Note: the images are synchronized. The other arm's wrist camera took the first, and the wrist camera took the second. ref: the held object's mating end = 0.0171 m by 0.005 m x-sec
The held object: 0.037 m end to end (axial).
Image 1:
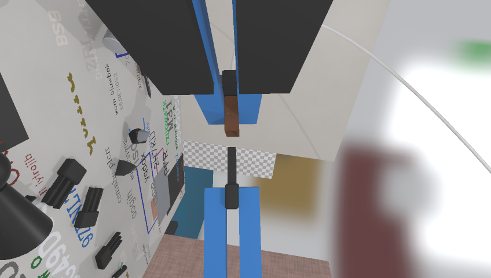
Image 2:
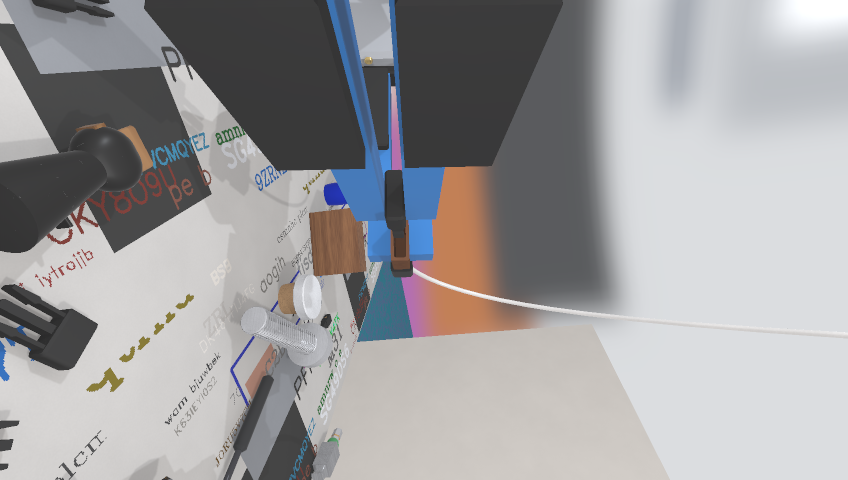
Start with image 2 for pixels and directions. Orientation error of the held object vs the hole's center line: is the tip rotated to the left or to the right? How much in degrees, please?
0.0 degrees
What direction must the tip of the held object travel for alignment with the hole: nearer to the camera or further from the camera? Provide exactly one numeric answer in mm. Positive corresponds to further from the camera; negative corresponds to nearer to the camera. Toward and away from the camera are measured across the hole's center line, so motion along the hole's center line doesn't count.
-6
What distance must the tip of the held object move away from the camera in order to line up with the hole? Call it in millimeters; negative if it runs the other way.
-6
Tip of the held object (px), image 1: (232, 148)
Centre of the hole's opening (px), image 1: (232, 133)
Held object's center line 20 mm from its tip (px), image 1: (232, 180)
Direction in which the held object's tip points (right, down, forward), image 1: [-0.02, -0.98, 0.19]
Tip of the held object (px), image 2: (398, 222)
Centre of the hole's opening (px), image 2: (399, 239)
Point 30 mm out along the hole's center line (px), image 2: (397, 221)
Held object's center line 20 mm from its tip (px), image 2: (396, 208)
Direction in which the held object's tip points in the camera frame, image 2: [-0.02, 0.26, 0.97]
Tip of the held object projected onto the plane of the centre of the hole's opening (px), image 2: (399, 229)
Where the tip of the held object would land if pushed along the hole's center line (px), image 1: (231, 132)
